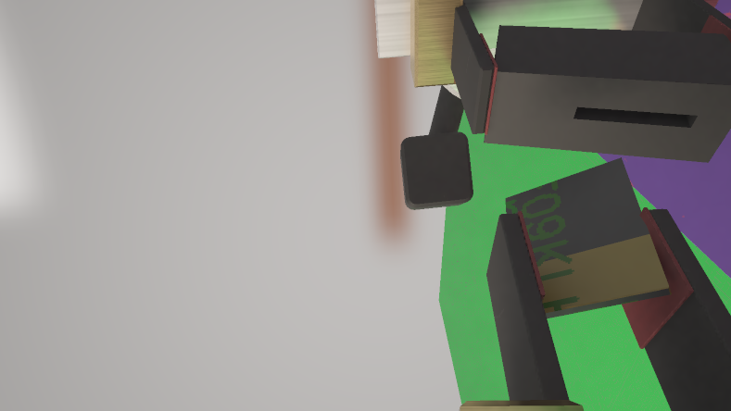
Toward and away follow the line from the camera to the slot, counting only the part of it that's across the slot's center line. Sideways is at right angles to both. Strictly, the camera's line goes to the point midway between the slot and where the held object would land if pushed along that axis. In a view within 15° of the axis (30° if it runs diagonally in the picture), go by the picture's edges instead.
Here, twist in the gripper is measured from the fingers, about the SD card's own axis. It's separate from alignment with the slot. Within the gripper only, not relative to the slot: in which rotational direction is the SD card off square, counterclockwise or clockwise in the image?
Counterclockwise
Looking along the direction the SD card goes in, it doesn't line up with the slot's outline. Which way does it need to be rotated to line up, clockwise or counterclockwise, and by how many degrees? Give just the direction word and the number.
clockwise 32
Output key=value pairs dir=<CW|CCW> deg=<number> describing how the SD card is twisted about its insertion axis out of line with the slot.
dir=CCW deg=32
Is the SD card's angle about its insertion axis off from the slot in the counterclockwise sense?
Yes.
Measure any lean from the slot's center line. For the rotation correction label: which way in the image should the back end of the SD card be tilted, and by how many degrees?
Left, 5°
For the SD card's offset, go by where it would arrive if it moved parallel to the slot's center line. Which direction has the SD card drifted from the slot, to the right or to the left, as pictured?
It has drifted to the left.
